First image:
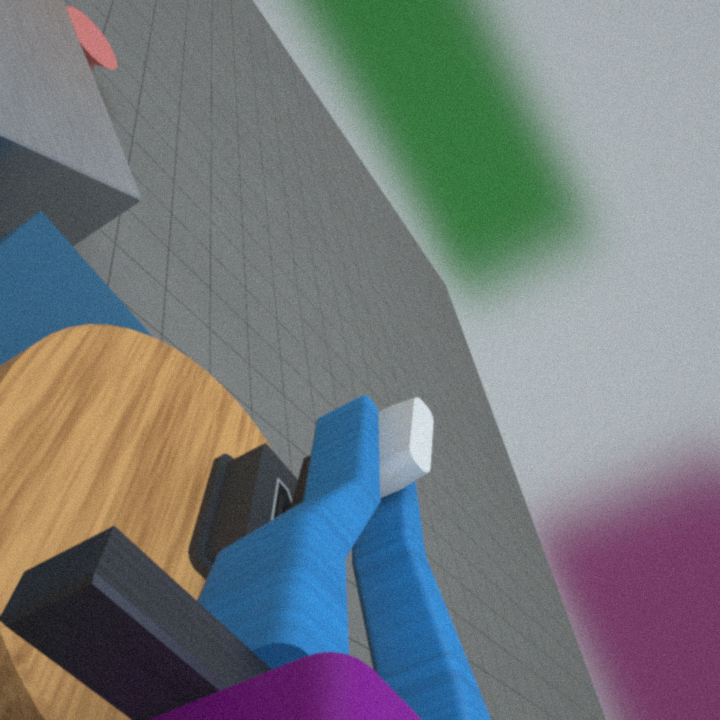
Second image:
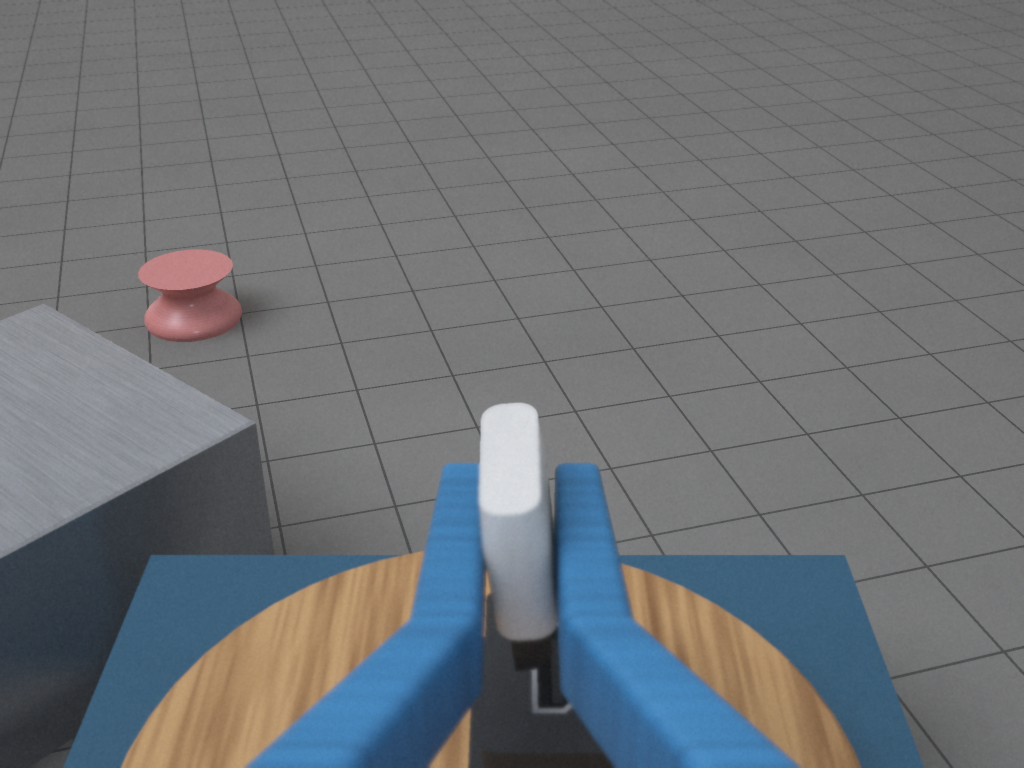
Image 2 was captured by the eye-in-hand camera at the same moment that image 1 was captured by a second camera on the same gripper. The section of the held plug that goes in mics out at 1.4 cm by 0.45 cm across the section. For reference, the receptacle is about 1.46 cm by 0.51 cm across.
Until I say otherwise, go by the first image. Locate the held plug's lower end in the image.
(303, 489)
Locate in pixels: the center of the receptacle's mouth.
(282, 512)
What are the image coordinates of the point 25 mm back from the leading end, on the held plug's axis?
(403, 442)
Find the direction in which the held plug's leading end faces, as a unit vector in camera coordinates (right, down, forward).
[-0.79, 0.43, 0.44]
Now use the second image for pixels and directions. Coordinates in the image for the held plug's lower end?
(533, 624)
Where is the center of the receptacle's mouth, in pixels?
(556, 665)
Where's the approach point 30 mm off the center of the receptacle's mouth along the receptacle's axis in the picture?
(561, 476)
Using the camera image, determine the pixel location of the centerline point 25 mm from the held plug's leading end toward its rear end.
(513, 483)
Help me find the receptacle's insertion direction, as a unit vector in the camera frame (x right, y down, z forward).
[0.00, 0.85, 0.52]
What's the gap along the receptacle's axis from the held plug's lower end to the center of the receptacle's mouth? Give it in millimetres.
7.3 mm
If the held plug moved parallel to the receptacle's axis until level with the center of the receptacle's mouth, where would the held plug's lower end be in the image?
(532, 666)
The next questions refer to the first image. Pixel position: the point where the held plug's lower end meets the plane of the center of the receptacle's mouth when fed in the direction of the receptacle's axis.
(273, 503)
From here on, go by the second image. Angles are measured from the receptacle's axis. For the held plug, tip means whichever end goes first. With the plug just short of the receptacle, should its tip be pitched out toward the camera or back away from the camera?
Out toward the camera
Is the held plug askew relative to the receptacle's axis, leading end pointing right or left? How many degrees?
Right, 5 degrees
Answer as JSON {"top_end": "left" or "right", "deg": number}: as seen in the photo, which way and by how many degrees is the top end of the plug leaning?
{"top_end": "left", "deg": 5}
